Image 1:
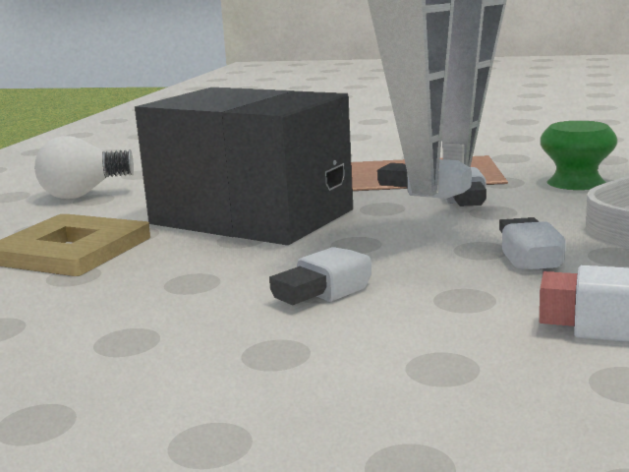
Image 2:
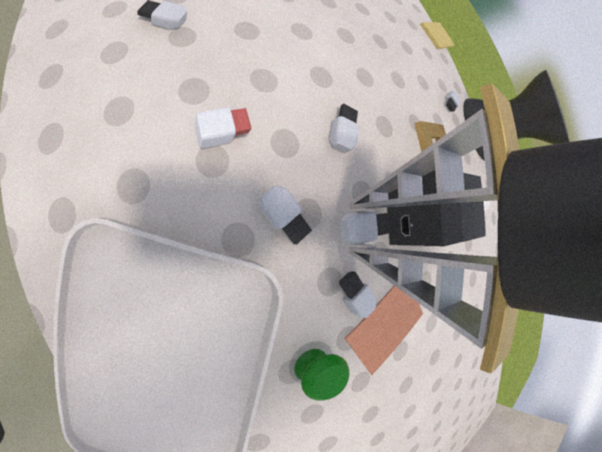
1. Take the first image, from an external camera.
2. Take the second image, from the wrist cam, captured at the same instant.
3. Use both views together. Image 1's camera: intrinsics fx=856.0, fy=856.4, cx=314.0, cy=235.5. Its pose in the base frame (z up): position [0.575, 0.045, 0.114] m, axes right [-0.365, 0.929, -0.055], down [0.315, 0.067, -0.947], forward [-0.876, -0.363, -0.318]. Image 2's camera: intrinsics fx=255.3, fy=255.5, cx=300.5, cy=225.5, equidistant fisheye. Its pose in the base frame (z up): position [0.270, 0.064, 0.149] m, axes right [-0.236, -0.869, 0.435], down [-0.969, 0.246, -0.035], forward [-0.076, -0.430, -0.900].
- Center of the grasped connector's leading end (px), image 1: (383, 174)

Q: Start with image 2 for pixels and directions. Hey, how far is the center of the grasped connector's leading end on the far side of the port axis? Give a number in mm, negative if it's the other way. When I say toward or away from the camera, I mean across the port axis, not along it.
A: -4.5
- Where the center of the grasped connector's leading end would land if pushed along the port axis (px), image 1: (330, 169)
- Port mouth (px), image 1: (335, 177)
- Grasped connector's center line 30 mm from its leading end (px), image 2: (351, 229)
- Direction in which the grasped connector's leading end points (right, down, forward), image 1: [-0.88, -0.10, 0.46]
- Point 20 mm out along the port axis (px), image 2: (387, 227)
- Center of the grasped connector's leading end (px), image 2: (385, 223)
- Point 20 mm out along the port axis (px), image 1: (375, 181)
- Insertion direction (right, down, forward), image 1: [-0.85, -0.12, 0.52]
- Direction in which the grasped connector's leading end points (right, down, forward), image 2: [0.89, -0.13, 0.44]
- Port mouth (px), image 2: (405, 225)
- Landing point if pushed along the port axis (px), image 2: (409, 221)

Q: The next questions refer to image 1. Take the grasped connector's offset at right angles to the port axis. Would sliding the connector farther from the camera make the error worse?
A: No
